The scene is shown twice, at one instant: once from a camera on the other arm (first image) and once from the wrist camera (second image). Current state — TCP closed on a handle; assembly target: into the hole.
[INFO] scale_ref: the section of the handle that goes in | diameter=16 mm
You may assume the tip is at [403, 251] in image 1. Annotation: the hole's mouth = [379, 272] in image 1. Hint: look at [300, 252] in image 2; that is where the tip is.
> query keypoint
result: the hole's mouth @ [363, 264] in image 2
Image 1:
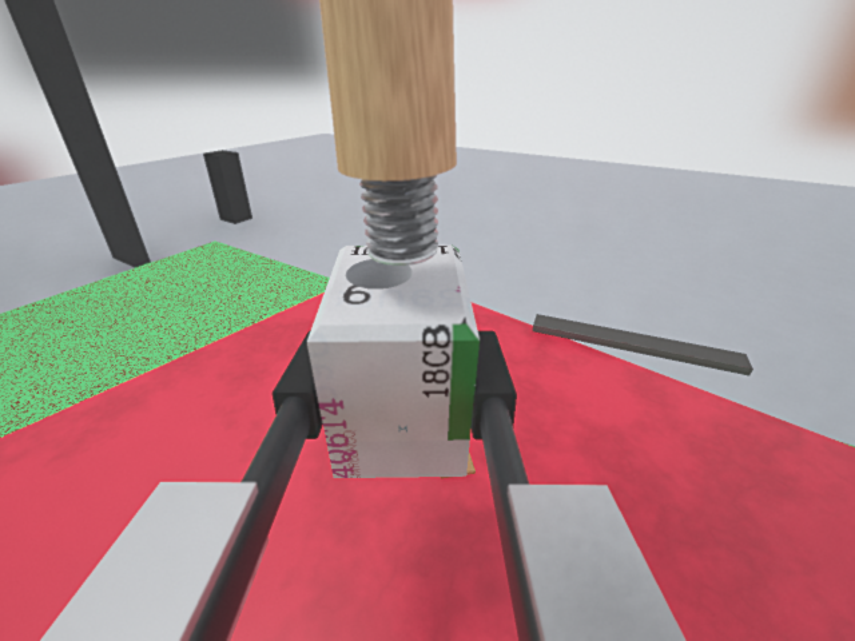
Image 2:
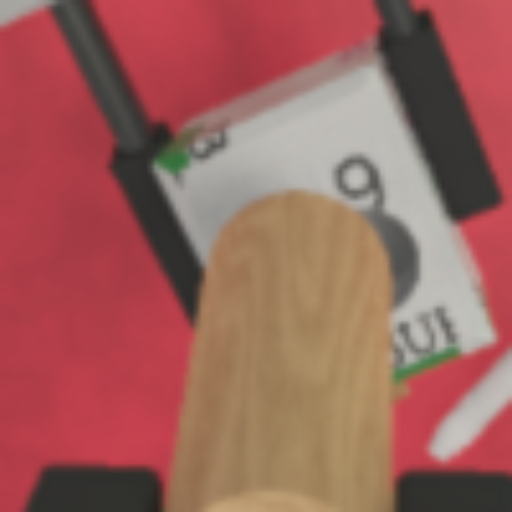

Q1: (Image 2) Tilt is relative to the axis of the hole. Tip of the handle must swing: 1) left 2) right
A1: 2

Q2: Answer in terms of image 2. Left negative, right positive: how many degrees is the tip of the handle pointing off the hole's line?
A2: -1.9°

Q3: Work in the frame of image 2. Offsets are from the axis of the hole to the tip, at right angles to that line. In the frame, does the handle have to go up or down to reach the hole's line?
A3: It has to go down in the frame.

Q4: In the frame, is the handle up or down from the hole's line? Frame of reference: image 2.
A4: It's up from the line in the frame.
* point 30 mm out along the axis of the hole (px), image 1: [370, 143]
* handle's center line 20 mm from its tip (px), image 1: [397, 157]
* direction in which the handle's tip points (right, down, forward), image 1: [0.04, 0.84, 0.55]
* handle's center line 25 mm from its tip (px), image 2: [297, 294]
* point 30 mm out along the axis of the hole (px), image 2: [361, 317]
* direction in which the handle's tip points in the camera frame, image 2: [-0.03, -0.32, 0.95]
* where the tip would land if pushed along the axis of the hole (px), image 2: [303, 238]
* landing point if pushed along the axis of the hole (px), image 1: [404, 286]
